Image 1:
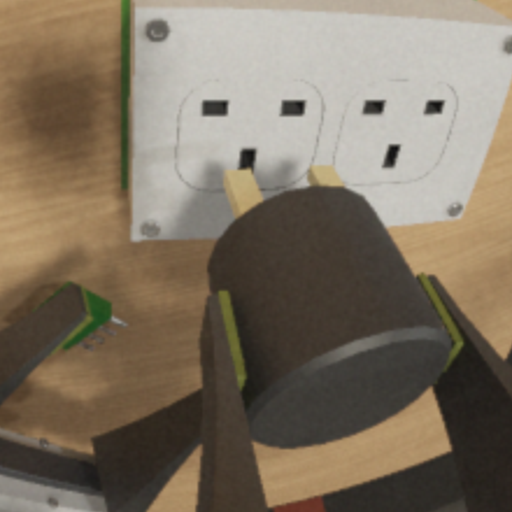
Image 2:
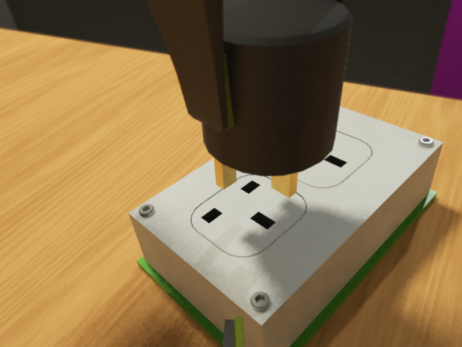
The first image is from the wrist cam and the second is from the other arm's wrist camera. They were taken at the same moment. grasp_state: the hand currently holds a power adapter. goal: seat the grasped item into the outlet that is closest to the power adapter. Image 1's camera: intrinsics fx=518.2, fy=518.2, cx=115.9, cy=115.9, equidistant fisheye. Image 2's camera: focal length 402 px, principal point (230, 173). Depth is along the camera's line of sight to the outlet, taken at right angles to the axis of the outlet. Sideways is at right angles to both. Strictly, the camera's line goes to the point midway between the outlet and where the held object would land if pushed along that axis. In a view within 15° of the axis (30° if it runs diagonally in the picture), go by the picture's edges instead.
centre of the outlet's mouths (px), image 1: (250, 138)
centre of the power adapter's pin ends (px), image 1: (271, 202)
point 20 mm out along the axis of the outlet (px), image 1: (269, 180)
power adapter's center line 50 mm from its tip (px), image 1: (339, 365)
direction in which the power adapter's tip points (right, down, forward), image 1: [-0.05, -0.51, 0.86]
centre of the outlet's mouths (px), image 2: (248, 211)
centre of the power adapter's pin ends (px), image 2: (267, 181)
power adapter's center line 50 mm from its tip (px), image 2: (270, 42)
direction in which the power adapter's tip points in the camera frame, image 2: [0.04, 0.78, 0.62]
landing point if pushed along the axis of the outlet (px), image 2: (269, 217)
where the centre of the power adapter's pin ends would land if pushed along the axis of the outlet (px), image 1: (255, 163)
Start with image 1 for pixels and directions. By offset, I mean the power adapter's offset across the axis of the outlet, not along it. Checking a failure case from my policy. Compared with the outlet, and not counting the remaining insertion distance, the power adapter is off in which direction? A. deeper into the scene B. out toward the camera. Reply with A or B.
A
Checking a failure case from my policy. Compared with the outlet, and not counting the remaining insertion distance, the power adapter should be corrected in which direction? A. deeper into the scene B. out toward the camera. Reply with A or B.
B
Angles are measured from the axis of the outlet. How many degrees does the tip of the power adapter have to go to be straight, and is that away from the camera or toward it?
3°, away from the camera
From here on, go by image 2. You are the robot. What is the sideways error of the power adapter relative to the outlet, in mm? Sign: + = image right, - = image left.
+7.7 mm
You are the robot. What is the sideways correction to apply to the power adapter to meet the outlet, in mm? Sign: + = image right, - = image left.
-7.7 mm
